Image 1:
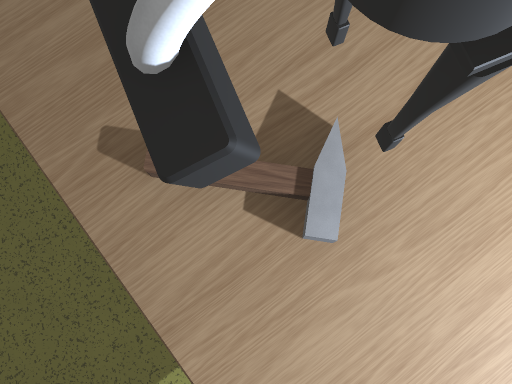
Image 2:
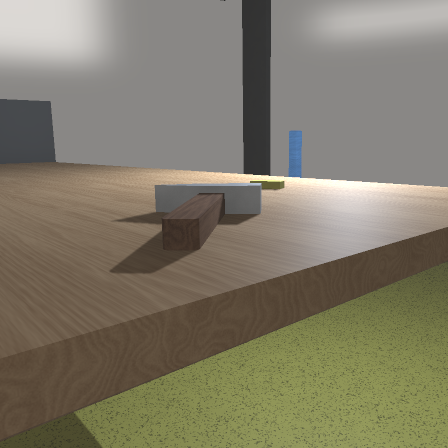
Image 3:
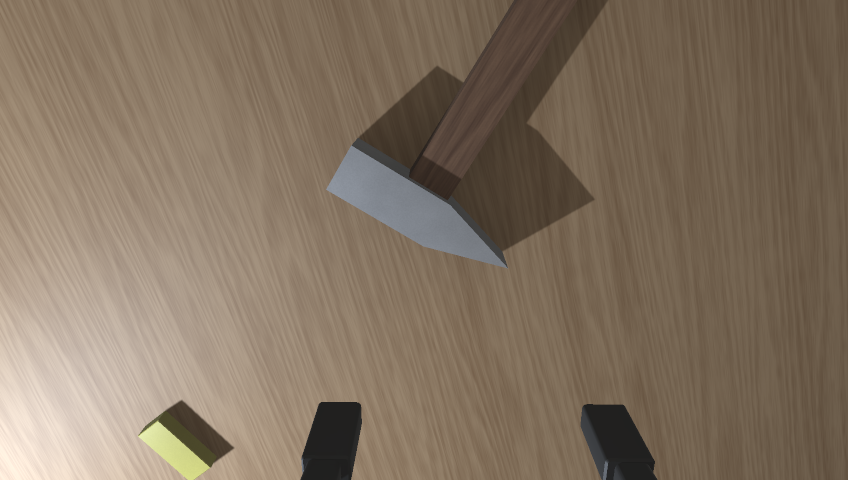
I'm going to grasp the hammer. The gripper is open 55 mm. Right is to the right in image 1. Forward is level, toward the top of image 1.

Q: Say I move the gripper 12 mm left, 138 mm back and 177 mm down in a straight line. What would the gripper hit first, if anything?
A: Nothing
